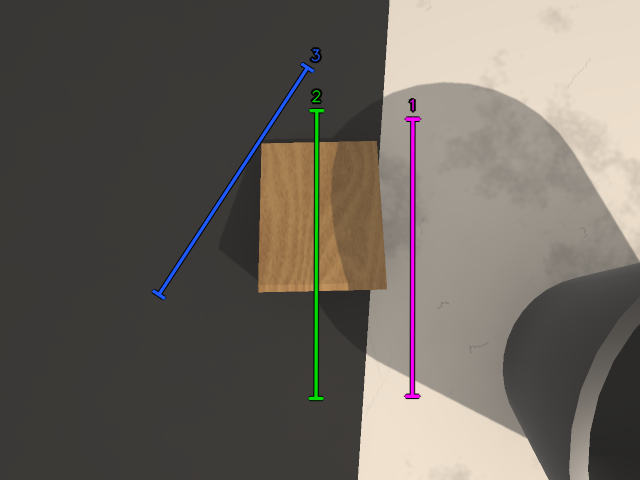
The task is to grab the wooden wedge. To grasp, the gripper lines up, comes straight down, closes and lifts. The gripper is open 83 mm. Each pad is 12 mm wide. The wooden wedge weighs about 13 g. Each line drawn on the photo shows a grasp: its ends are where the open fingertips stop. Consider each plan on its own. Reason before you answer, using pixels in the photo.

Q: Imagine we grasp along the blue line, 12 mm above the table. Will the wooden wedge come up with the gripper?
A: Open fingertips: (158, 294) and (307, 67)
Way in: clear.
Between the pads: nothing. They close 4 mm short of it.
Answer: No.

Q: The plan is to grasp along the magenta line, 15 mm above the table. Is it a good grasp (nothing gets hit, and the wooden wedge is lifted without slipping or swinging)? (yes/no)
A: Open fingertips: (412, 396) and (412, 119)
Way in: clear.
Between the pads: nothing. They close 3 mm to the side of it.
Answer: no
